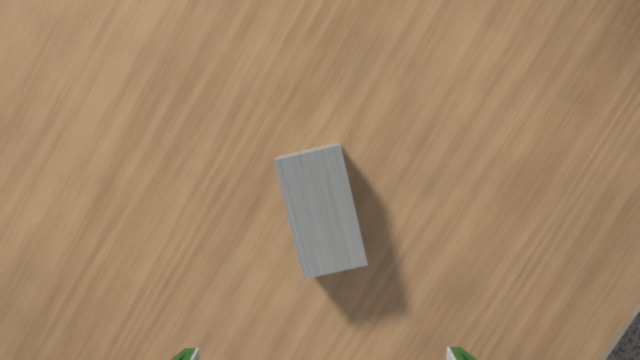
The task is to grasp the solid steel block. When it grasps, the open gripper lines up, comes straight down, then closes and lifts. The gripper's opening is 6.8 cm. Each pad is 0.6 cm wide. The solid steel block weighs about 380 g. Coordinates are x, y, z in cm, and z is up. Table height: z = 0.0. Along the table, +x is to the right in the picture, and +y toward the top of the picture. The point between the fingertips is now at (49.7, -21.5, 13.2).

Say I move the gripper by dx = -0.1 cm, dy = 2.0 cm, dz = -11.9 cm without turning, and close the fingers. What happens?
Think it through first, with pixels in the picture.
Open fingertips: (252, 209) and (388, 208)
Their height above the table: 1.3 cm
Way in: clear.
The fingers overlap it by 1.3 cm from their tips.
Width at the pads: 3.3 cm
Once gripped, the pads press on it about 10° from head-on.
Weight: about 380 g
Center of mass: (321, 208), 0.1 cm horizontally from the middle of where it's gripped
The pads can hold that.
Answer: It's held firmly, and lifts cleanly.

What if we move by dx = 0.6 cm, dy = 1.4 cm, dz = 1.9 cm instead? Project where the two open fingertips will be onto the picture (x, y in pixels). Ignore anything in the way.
(204, 339) and (492, 338)

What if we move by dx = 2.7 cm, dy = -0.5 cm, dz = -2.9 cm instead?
(302, 329) and (507, 328)
